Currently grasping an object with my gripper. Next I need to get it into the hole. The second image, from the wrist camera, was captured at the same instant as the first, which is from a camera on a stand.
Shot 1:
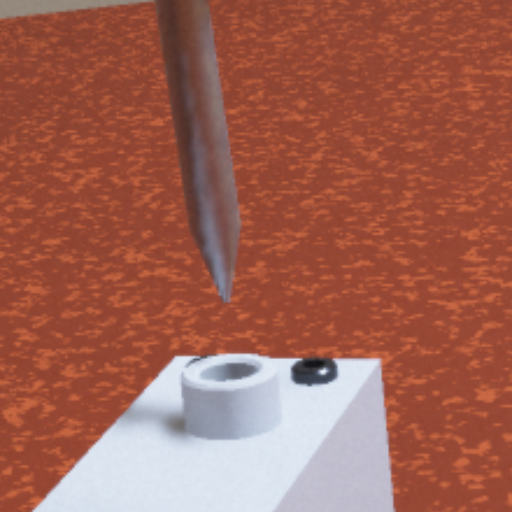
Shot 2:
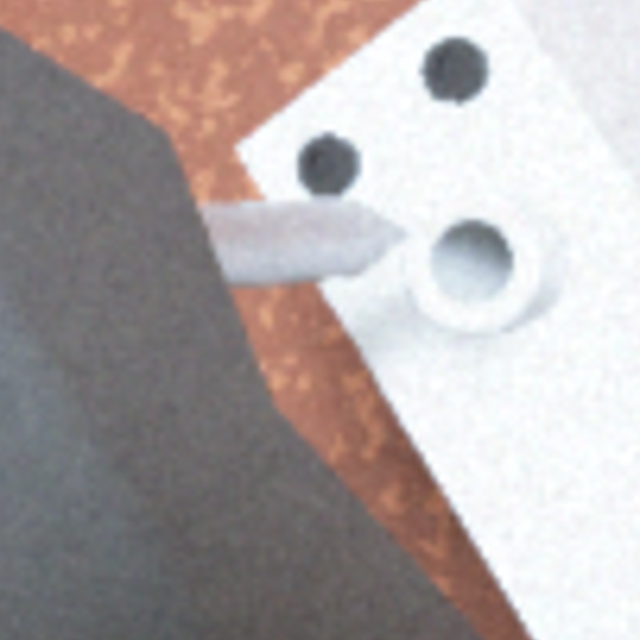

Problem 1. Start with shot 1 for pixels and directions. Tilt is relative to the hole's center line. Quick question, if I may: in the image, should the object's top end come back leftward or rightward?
It should come back 2° rightward.

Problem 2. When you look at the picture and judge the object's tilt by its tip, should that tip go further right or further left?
The tip should go further left.

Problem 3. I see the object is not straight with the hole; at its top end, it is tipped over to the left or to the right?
It is tipped to the left.

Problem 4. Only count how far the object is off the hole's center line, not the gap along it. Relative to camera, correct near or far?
Near

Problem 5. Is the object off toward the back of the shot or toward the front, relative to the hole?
Toward the back

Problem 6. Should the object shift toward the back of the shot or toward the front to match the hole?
Toward the front
